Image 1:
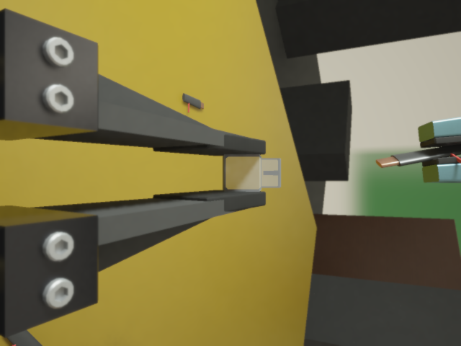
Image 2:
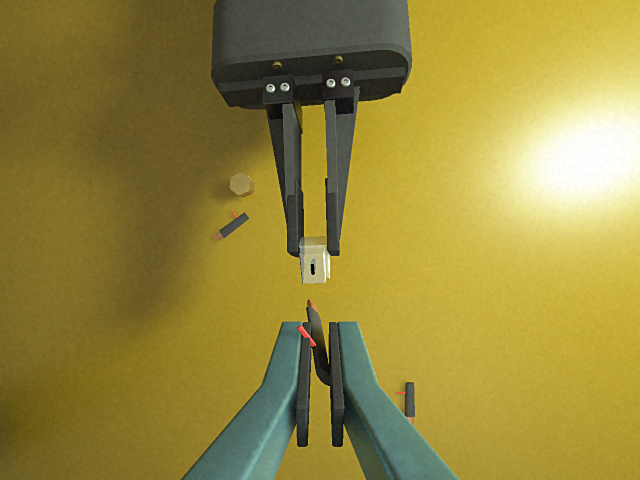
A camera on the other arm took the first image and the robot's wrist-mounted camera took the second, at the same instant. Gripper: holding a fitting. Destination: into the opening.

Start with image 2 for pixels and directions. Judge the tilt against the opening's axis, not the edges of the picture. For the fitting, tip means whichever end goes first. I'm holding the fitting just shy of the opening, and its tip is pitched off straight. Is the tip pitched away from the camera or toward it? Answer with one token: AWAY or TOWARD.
AWAY
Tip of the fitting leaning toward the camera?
No
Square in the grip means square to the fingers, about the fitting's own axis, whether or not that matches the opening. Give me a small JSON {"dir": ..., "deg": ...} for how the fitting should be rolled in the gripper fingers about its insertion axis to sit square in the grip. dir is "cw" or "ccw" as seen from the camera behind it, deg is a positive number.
{"dir": "cw", "deg": 31}
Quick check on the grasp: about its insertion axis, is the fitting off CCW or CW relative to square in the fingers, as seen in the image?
CCW
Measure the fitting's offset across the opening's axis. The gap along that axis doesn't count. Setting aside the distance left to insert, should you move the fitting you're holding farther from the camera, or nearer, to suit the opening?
Farther
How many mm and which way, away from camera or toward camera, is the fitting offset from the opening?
5 mm toward the camera.
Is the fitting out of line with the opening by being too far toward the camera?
Yes
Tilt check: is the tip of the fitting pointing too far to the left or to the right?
left
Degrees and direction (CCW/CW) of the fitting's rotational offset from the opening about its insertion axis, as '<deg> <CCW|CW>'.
27 CCW
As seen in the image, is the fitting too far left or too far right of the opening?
Too far right
